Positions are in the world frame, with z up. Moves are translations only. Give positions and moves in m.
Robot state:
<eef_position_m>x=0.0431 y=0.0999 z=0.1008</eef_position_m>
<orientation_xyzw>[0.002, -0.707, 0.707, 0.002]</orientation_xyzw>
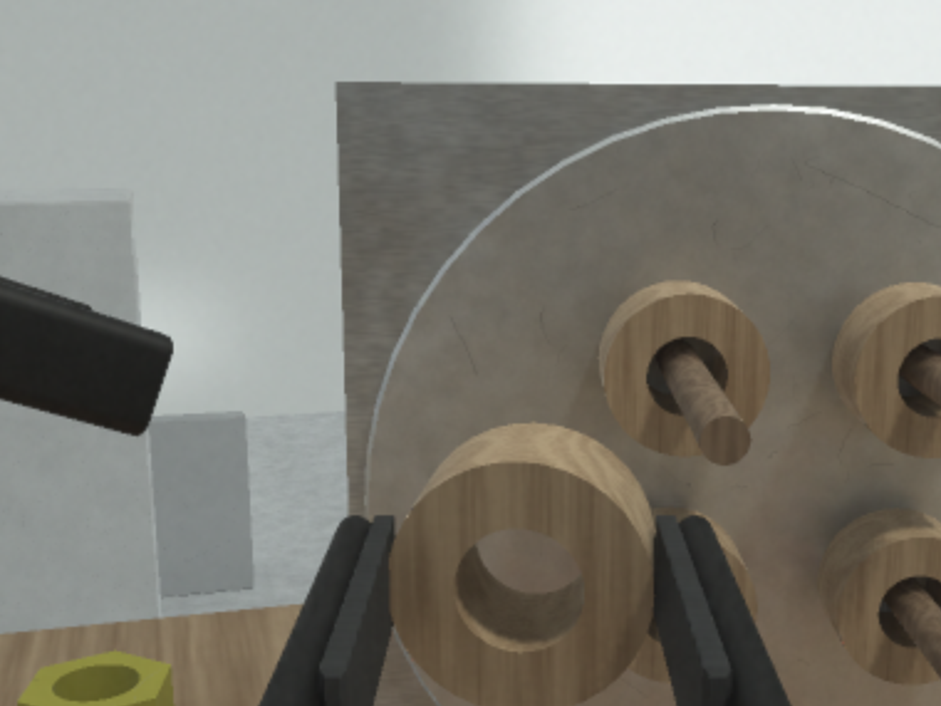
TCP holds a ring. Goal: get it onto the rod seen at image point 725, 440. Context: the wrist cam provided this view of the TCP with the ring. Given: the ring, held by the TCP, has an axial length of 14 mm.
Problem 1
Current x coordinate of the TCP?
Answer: 0.0431 m
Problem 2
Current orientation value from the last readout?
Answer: [0.002, -0.707, 0.707, 0.002]
